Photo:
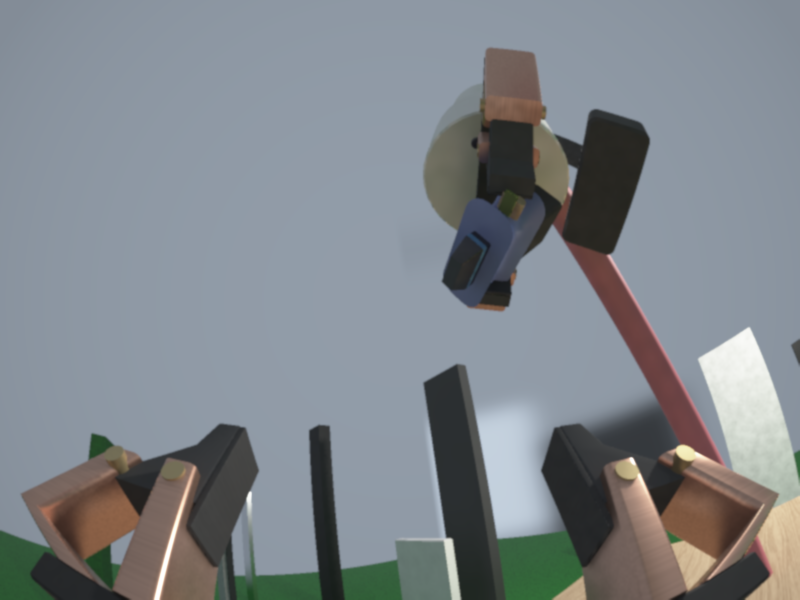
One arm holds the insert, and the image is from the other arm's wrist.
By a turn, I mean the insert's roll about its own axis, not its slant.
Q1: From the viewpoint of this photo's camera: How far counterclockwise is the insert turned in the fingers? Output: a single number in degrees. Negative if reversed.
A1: -14
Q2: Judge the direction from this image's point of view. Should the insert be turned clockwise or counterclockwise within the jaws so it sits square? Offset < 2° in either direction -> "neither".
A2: counterclockwise
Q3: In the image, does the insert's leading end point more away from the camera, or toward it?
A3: toward
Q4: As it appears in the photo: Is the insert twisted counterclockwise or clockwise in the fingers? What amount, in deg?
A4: clockwise, 14°
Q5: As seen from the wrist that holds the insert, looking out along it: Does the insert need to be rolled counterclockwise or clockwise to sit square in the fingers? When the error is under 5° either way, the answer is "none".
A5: clockwise
